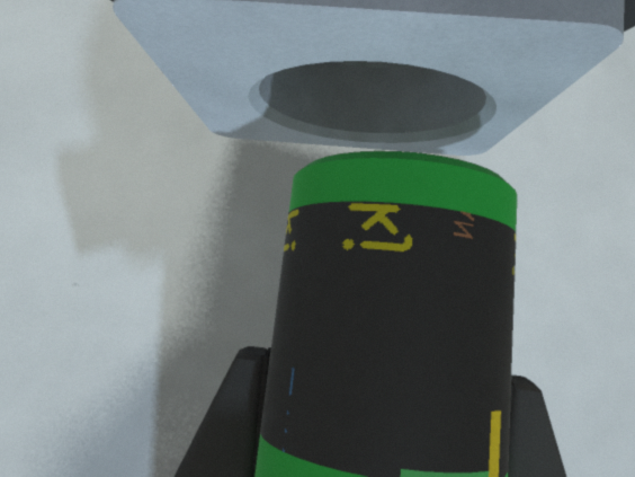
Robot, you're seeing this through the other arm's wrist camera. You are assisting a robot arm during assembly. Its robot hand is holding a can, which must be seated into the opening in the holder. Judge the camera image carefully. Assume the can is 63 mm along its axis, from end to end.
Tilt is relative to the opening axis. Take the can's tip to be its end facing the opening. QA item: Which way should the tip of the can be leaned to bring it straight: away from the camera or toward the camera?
The tip should be leaned 5° toward the camera.
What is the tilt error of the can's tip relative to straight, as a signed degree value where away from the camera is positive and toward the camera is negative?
+5°
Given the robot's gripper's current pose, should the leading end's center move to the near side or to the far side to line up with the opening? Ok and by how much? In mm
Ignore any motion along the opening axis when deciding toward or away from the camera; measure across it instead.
0.2 mm to the far side
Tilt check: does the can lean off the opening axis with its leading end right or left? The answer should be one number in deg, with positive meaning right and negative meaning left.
1
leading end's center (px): [401, 183]
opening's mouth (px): [368, 111]
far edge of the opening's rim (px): [370, 140]
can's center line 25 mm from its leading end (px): [391, 305]
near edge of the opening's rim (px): [367, 66]
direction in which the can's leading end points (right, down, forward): [0.12, -0.97, 0.21]
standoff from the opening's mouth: 15.2 mm
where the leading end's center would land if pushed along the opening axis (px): [405, 112]
